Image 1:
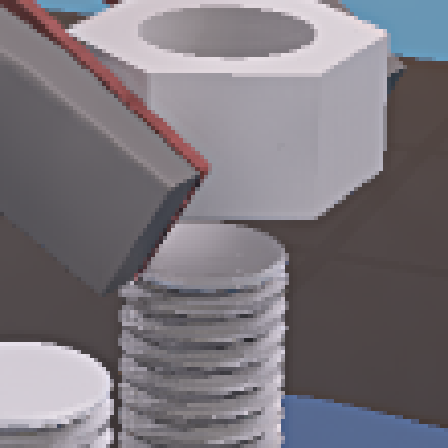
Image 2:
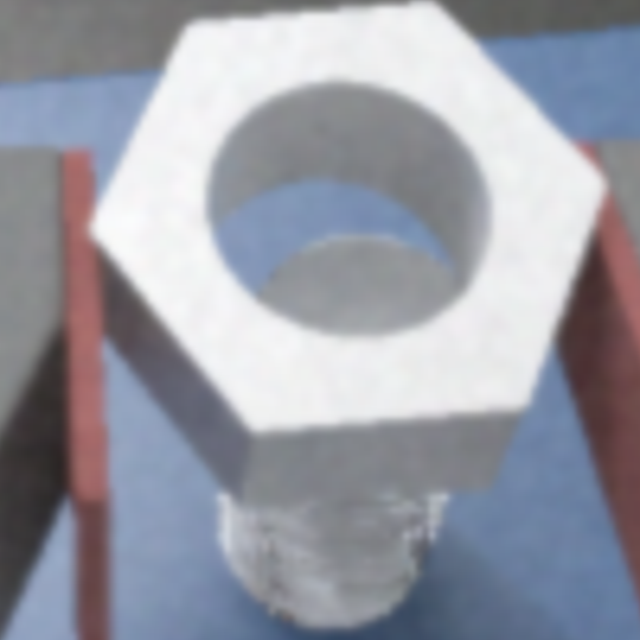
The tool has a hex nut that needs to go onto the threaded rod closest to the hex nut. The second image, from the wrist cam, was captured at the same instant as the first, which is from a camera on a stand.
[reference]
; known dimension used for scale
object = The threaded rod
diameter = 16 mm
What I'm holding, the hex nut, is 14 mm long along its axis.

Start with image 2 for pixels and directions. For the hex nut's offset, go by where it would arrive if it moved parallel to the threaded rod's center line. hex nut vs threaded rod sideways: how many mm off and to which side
3 mm, left
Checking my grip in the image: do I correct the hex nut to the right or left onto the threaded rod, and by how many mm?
Right, 3 mm
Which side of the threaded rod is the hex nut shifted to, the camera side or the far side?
The camera side, 1 mm.
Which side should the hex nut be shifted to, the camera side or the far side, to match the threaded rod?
The far side, 1 mm.
